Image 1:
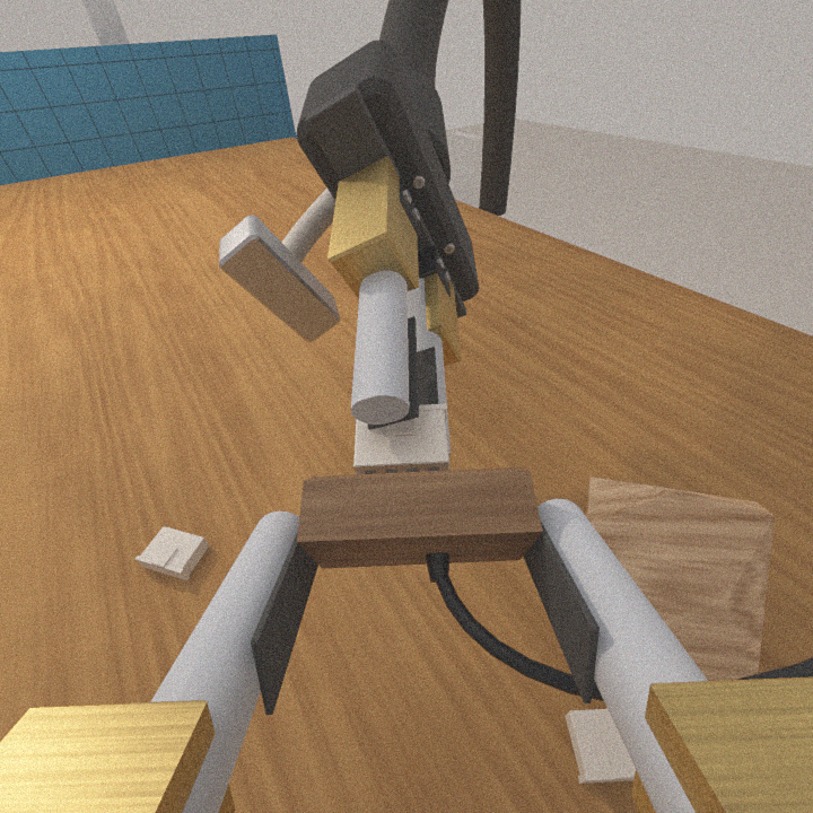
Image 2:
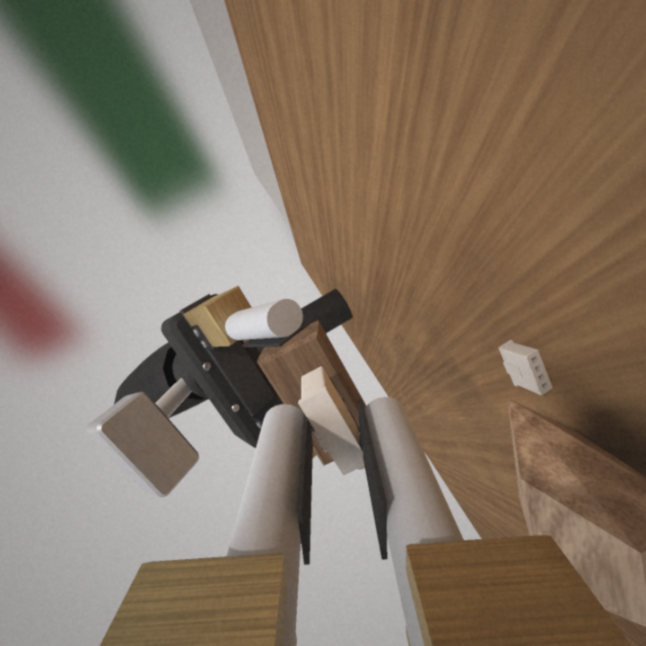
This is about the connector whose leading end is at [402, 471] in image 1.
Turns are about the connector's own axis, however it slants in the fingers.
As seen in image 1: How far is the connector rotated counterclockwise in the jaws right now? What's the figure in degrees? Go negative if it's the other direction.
-23.6
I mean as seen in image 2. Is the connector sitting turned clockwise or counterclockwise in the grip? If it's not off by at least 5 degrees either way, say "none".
Counterclockwise
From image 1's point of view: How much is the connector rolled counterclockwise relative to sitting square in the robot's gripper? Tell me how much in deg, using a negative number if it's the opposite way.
-23.6
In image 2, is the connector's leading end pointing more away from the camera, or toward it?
Away
